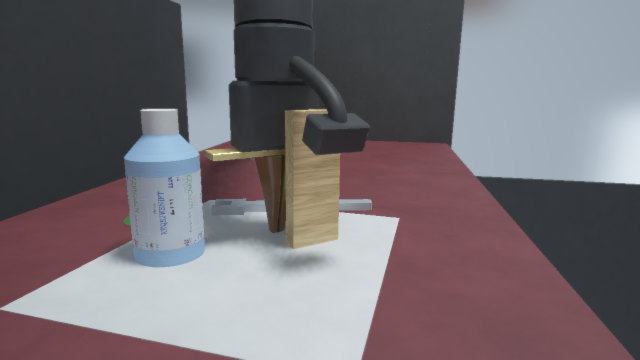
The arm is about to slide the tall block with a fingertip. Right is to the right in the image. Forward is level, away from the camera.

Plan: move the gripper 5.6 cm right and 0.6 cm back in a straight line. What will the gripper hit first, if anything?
The tall block
